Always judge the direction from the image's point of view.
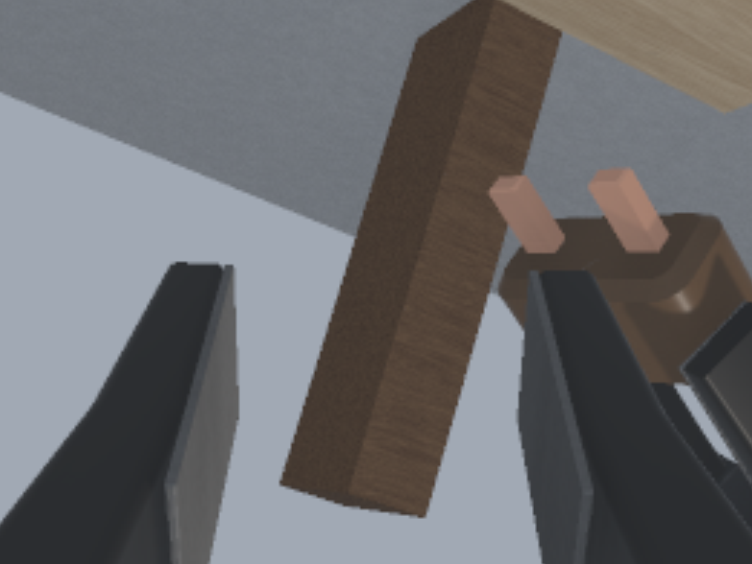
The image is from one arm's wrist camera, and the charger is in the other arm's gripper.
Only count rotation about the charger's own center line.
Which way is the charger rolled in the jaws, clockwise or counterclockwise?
counterclockwise
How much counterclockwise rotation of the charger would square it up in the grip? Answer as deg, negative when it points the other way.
-18.8
